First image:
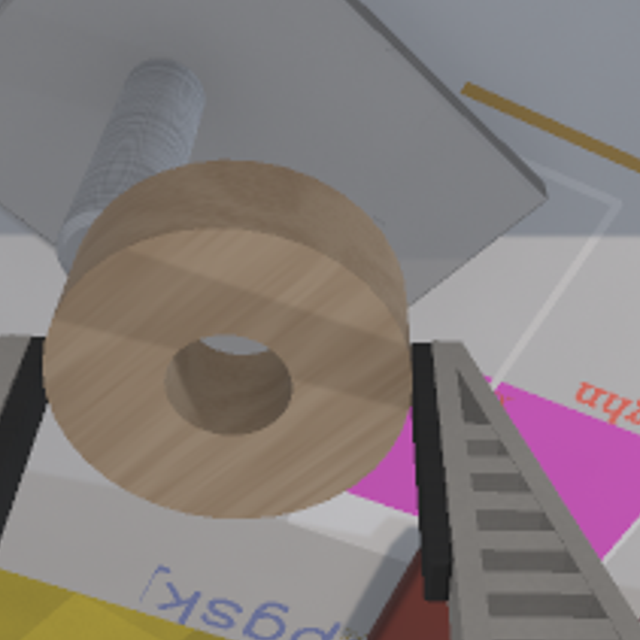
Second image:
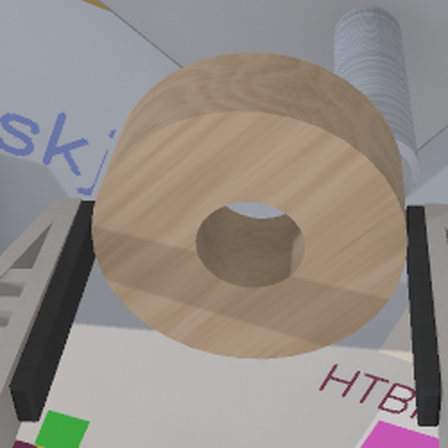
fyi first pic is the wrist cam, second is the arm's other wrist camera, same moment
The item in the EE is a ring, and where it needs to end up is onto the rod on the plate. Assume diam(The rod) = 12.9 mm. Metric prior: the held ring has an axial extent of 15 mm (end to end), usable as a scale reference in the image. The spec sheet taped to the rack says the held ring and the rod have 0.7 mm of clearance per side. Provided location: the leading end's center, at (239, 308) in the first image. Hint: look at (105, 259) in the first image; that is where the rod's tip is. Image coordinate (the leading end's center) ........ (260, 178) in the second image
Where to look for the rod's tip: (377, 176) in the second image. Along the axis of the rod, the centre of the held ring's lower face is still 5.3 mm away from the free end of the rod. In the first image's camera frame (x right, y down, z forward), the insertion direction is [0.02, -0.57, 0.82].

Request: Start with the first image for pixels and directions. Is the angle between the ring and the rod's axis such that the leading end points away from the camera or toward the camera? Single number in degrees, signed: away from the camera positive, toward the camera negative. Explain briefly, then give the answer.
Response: Leading end at (239, 308)
10 mm back along its center line: (232, 357)
If it were straight, that would be at (231, 358)
The difference has a component of 1.2 px toward the camera
At about 6.82 px/mm, that's 1.2 / 6.82 = 0.2 mm
Its tail end leans asin(0.2 / 10) = 1° that way, so its leading end points away from the camera
=> 1

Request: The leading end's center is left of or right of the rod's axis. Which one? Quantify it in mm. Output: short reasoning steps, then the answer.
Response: Leading end at (239, 308), rod at (105, 259)
Gap along the axis ≈ 5.3 mm
Pushed straight on, it lands at (243, 283)
Its miss has a component of 140.1 px right
Scale that way ≈ 8.03 px/mm
Offset = 140.1 / 8.03 = 17.4 mm
=> right, 17.4 mm
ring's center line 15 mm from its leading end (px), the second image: (250, 244)
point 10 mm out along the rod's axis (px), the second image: (380, 215)
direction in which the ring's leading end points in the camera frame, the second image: [0.00, -0.56, 0.83]
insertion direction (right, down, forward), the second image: [-0.02, -0.55, 0.84]
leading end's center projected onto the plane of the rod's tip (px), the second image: (262, 158)
